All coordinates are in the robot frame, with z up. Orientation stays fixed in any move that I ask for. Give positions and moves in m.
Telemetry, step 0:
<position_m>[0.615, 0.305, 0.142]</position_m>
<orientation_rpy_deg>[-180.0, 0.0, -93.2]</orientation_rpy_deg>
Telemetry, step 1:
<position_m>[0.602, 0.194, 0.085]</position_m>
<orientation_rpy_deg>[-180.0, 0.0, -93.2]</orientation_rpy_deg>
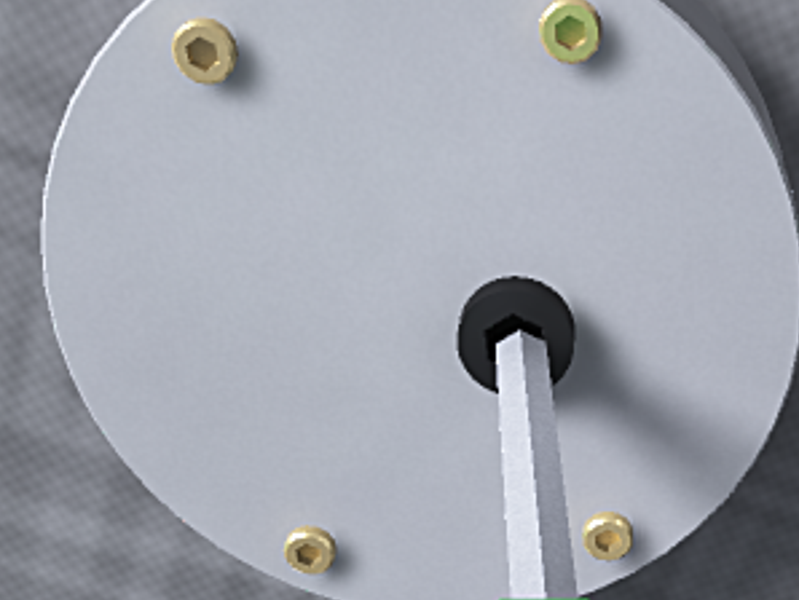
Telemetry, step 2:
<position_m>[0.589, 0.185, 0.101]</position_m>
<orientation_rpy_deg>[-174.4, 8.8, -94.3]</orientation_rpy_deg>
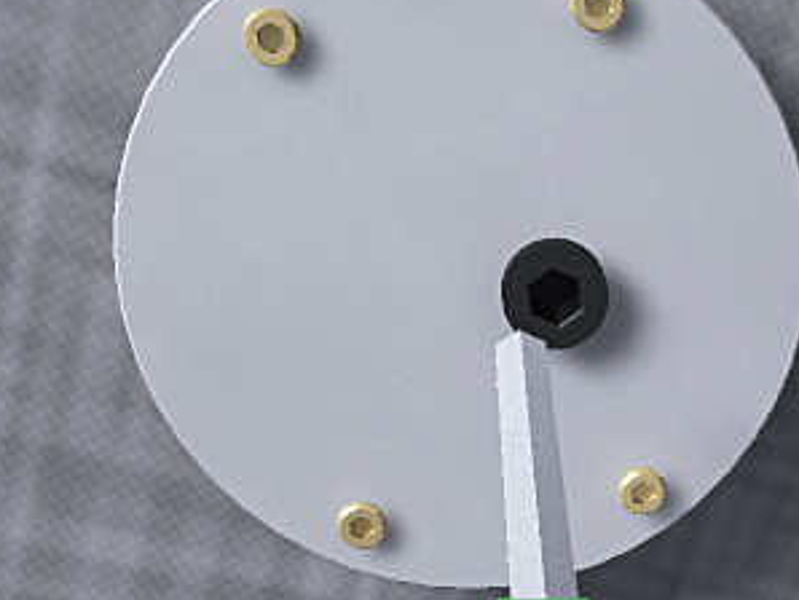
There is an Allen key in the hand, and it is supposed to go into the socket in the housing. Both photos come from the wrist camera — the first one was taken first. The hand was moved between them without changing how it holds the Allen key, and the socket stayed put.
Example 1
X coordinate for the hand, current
0.589
